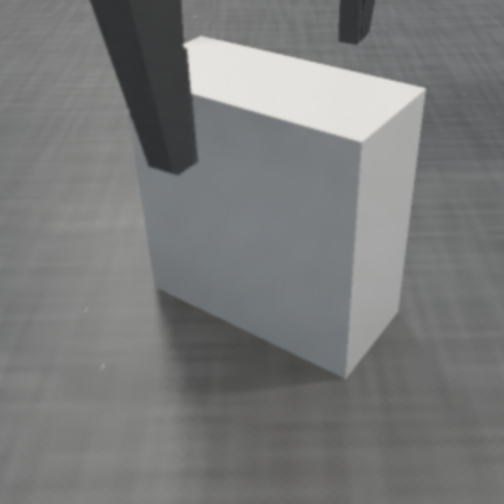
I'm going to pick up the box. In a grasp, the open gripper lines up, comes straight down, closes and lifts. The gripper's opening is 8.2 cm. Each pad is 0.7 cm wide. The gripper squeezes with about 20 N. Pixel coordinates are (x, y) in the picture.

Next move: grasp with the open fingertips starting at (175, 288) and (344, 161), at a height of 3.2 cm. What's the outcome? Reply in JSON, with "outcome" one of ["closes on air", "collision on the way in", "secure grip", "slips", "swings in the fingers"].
{"outcome": "secure grip"}
